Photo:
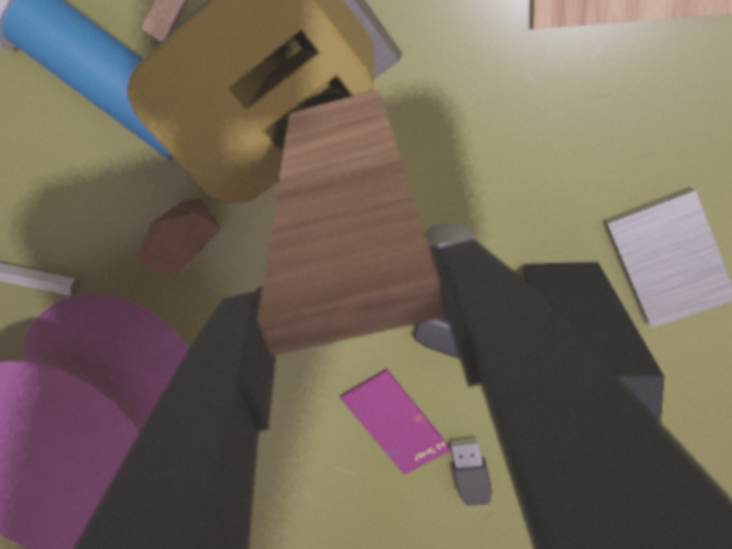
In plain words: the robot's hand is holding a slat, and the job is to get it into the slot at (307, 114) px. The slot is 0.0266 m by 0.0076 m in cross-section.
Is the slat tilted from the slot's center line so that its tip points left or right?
Left

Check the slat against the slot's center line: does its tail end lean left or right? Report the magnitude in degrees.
Right, 4°

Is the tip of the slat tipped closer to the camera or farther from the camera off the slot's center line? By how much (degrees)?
Farther, 2°

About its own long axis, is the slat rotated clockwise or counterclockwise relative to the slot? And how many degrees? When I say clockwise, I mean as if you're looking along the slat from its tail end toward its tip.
Clockwise, 23°

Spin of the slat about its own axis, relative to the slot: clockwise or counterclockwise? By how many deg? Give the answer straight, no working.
Clockwise, 23°

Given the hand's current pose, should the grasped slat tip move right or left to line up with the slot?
Left

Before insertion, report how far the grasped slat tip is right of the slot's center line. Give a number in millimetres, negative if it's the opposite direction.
7.7

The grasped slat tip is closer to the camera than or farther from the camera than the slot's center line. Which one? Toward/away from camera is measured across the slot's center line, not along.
Closer

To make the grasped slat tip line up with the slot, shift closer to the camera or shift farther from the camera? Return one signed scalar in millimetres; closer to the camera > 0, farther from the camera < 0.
-4.3

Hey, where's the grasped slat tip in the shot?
(336, 112)

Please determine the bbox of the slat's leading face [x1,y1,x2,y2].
[289, 89, 384, 134]

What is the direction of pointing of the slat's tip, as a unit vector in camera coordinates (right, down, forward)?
[0.00, -0.42, 0.91]

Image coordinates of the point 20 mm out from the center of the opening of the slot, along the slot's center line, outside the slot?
(299, 138)

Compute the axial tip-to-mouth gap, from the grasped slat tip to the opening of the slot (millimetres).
4.2 mm

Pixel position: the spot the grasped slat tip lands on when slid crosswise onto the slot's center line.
(306, 119)

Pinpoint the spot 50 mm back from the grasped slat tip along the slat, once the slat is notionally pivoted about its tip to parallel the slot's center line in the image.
(323, 183)

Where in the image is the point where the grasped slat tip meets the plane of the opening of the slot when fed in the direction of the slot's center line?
(337, 107)
